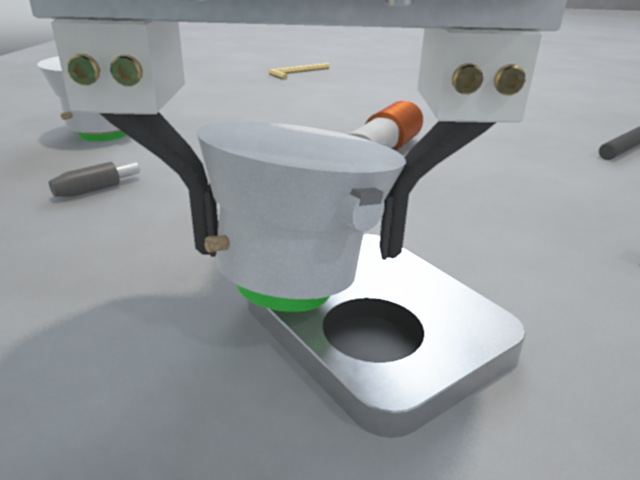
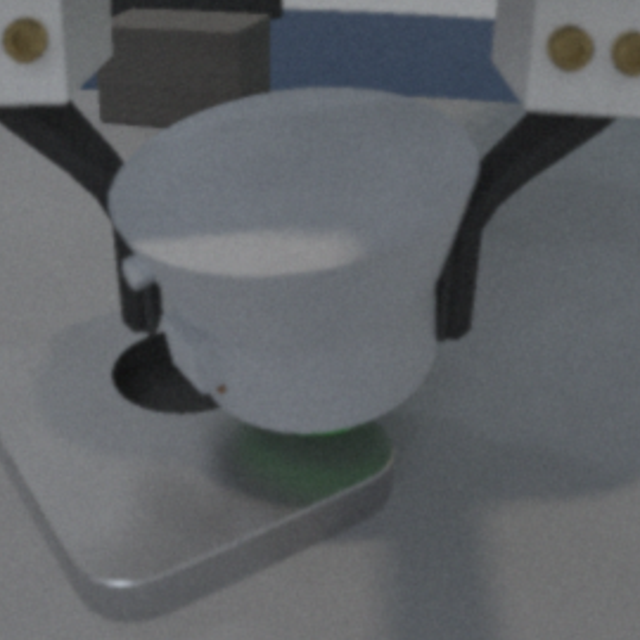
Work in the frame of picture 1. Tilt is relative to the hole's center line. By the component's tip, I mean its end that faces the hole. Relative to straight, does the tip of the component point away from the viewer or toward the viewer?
toward
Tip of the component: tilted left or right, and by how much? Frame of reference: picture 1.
Left by 7°
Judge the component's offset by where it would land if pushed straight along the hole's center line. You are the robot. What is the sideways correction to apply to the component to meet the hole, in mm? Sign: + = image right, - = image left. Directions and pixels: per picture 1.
+23.4 mm
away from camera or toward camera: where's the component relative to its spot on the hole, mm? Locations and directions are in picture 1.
away from camera, 8.4 mm
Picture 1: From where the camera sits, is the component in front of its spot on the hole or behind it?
behind
